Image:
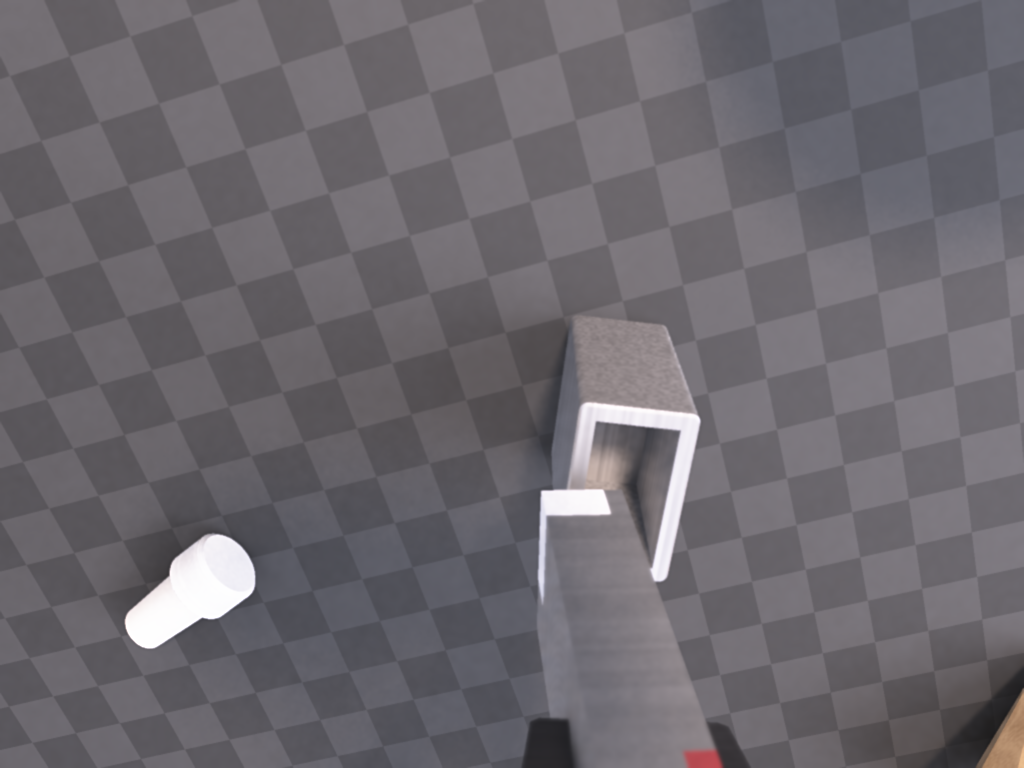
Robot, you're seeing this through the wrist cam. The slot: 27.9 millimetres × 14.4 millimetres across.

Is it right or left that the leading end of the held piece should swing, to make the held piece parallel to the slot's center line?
Right
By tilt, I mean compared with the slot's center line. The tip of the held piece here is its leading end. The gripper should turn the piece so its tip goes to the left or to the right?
So the tip goes to the right.
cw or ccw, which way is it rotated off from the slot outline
ccw
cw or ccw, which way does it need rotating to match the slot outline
cw
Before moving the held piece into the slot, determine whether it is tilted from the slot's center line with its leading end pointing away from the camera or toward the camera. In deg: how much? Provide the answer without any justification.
Away, 1°
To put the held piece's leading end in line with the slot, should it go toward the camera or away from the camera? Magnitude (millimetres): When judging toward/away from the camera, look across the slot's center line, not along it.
Toward, 7.2 mm
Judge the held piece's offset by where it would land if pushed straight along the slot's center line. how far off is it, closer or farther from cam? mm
farther, 7.2 mm
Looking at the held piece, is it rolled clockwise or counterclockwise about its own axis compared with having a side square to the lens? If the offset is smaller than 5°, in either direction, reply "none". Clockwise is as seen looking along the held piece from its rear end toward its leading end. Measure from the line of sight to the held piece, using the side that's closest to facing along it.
Clockwise
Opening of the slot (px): [625, 497]
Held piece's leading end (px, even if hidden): [577, 558]
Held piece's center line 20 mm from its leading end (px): [595, 630]
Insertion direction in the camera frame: [0.02, -0.40, 0.91]
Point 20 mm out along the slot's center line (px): [636, 563]
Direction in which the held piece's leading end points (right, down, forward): [-0.07, -0.38, 0.92]
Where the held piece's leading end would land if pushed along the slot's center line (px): [576, 537]
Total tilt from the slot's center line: 5°
